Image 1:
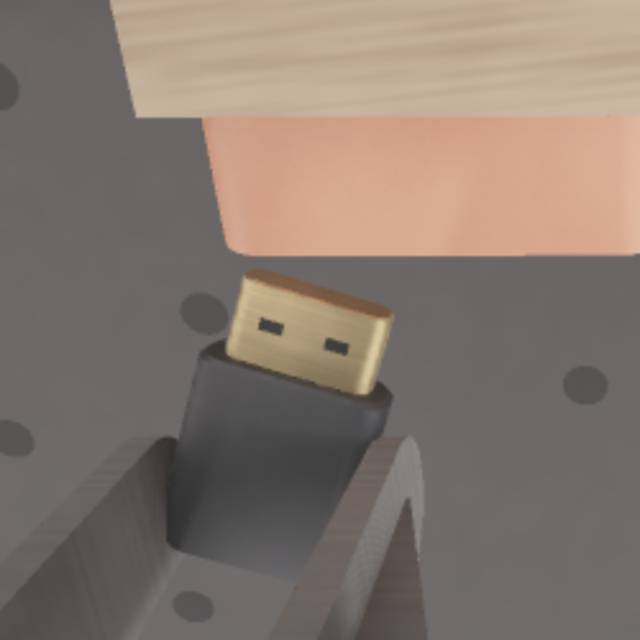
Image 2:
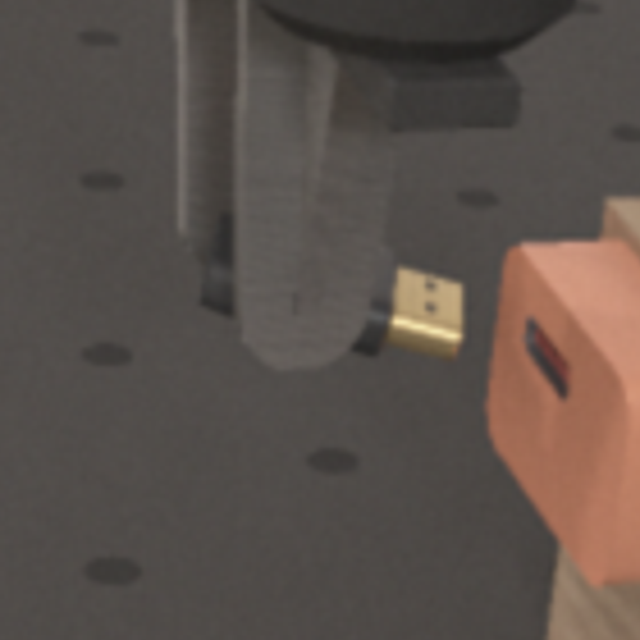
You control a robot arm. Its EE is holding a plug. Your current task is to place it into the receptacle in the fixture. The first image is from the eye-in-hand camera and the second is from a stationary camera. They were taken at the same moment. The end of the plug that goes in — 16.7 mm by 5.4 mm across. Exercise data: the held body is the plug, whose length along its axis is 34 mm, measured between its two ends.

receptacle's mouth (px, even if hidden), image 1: (415, 220)
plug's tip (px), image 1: (320, 293)
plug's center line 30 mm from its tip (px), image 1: (258, 526)
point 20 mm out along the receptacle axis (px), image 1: (433, 379)
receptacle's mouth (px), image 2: (546, 357)
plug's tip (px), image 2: (457, 322)
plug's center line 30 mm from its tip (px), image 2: (237, 264)
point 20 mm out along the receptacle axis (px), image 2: (402, 368)
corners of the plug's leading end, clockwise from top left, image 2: (462, 280), (463, 331), (451, 366), (451, 314)
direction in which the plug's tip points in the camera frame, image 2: [0.92, 0.28, 0.29]
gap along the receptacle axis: 8.7 mm
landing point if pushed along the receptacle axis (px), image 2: (518, 318)
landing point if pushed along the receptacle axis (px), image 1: (309, 220)

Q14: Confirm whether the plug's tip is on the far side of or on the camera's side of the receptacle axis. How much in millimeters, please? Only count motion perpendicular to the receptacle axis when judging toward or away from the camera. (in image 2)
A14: far side, 10.0 mm

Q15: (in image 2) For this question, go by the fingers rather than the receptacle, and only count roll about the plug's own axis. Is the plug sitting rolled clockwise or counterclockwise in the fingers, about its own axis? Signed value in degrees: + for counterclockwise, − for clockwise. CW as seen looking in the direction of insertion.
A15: -2

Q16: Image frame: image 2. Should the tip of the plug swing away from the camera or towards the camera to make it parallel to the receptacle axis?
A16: away

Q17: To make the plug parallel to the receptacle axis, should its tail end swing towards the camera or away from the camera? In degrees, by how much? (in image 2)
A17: towards, 11°

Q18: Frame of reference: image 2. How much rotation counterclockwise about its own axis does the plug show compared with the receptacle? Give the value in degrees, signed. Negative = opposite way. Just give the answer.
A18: 1

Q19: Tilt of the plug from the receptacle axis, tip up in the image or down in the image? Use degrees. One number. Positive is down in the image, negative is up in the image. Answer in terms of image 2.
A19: 19

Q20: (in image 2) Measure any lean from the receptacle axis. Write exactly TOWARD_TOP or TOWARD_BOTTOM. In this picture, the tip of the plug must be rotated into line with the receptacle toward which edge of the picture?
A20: TOWARD_TOP
